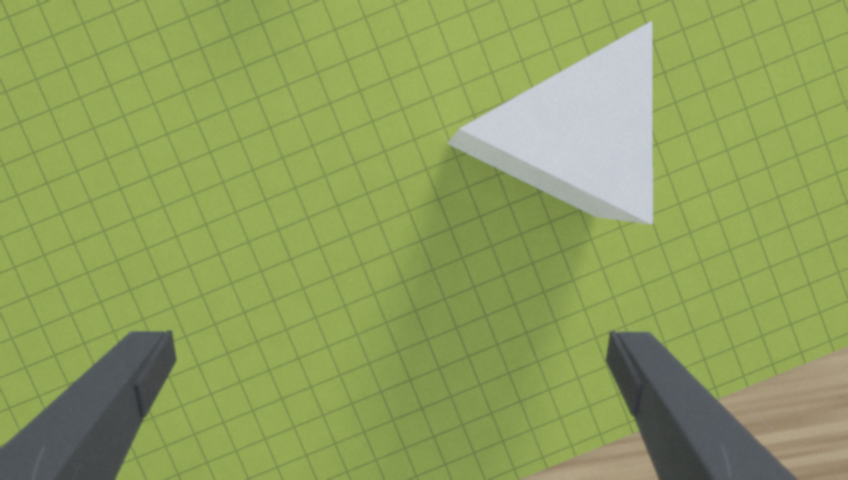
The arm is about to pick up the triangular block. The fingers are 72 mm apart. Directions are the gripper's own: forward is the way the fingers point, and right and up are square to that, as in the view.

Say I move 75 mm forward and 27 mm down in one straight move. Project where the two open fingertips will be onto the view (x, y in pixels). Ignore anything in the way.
(271, 281) and (524, 282)

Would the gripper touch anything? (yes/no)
yes

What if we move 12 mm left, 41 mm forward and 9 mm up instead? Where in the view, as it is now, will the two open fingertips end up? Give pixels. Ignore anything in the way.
(173, 206) and (508, 208)

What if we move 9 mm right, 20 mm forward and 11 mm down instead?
(257, 338) and (616, 338)
